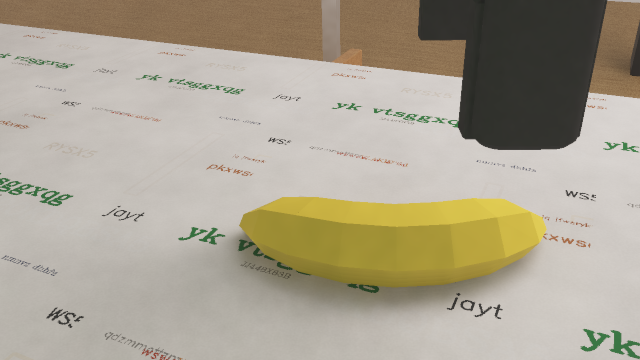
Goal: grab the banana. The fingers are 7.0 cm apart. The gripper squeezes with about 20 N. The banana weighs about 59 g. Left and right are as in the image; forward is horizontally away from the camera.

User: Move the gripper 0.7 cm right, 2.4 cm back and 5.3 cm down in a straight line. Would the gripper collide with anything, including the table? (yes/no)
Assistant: no
